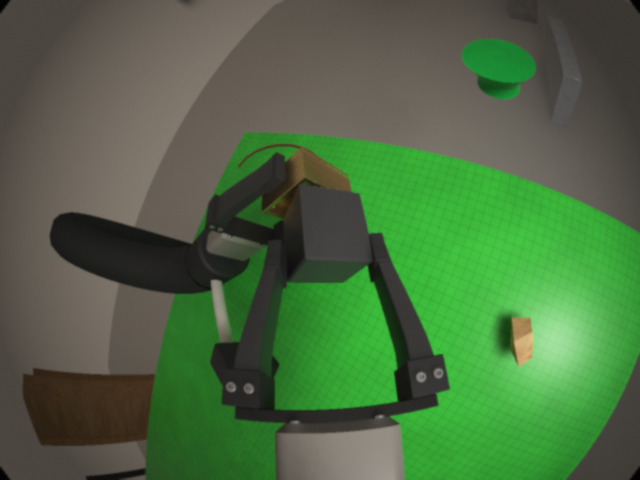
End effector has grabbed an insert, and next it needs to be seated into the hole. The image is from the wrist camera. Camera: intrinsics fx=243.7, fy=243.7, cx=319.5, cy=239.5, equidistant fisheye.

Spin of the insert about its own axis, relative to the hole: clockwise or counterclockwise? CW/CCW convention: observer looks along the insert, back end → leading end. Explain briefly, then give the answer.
Across its leading end, its midline runs from (292, 202) to (344, 208)
Matched to the hole, that would run from (297, 195) to (338, 214)
So it's rolled about 24° counterclockwise
Final answer: counterclockwise

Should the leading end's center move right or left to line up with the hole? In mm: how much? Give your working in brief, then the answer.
Leading end at (319, 205), hole at (308, 208)
Gap along the axis ≈ 5.0 mm
Pushed straight in, it lands at (318, 199)
Its miss has a component of 11.5 px right
Scale that way ≈ 1.44 px/mm
Offset = 11.5 / 1.44 = 8.0 mm
Final answer: 8.0 mm left

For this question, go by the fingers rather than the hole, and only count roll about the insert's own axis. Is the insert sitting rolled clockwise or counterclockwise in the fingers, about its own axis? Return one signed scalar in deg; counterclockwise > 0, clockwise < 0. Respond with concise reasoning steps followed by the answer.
Across its leading end, its midline runs from (292, 202) to (344, 208)
Square in the fingers, that would run from (291, 209) to (347, 202)
So it's rolled about 23° clockwise
Final answer: -23

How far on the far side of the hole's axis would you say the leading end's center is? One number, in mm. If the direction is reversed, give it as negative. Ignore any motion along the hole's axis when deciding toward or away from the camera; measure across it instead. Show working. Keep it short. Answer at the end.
Leading end at (319, 205), hole at (308, 208)
Gap along the axis ≈ 5.0 mm
Pushed straight in, it lands at (318, 199)
Its miss has a component of 7.2 px to the near side
Scale that way ≈ 0.82 px/mm
Offset = 7.2 / 0.82 = 8.8 mm
Final answer: -8.8
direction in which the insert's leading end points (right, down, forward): [-0.11, -0.89, 0.45]
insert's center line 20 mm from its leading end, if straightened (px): (322, 231)
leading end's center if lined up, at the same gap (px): (308, 214)
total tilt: 0°
